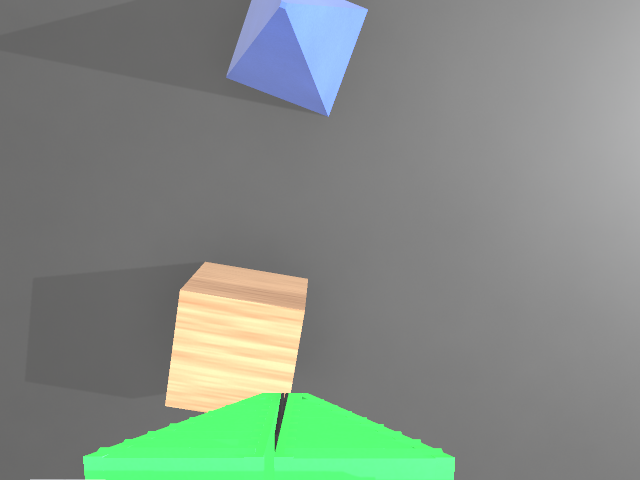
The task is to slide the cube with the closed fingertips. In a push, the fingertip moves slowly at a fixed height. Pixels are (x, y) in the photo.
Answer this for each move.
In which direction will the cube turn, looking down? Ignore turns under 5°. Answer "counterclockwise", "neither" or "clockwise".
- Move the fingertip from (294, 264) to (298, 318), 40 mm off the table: clockwise
